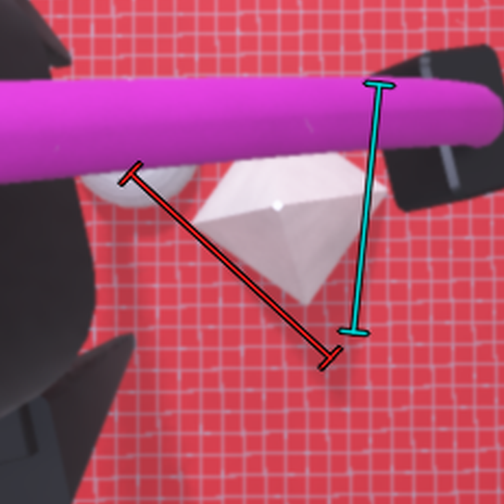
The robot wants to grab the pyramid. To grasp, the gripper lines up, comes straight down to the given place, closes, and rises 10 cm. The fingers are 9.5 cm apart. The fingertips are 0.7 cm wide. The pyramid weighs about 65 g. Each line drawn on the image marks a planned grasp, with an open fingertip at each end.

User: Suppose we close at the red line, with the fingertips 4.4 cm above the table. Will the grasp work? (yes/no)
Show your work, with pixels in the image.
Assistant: Open fingertips: (130, 173) and (330, 357)
Way in: clear.
Between the pads: nothing. They close 1.3 cm to the side of it.
Answer: no
